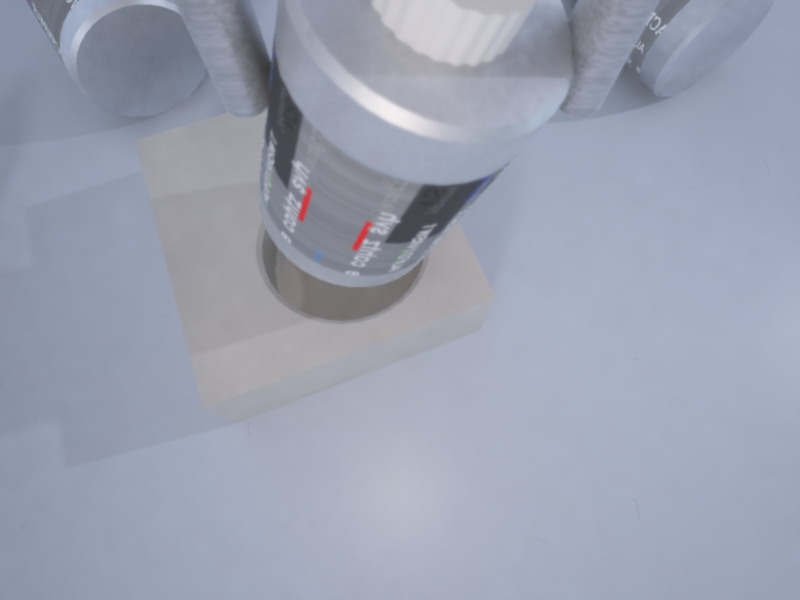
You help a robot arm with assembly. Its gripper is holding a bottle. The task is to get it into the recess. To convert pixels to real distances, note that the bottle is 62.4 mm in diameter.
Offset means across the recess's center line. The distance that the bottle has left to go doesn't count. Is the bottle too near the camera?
No
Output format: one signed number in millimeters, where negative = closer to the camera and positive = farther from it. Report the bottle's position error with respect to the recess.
2
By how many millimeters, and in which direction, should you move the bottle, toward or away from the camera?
2 mm toward the camera
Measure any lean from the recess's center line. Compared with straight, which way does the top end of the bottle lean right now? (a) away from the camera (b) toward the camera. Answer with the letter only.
b
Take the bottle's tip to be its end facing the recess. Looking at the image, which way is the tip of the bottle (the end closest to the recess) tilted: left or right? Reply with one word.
left
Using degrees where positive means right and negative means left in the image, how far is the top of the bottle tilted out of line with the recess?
16°
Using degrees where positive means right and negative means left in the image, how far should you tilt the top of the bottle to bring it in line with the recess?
-16°
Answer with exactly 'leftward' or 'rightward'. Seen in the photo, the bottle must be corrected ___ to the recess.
leftward
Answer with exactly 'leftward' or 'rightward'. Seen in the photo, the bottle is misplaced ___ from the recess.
rightward
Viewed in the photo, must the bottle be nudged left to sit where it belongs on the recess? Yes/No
Yes
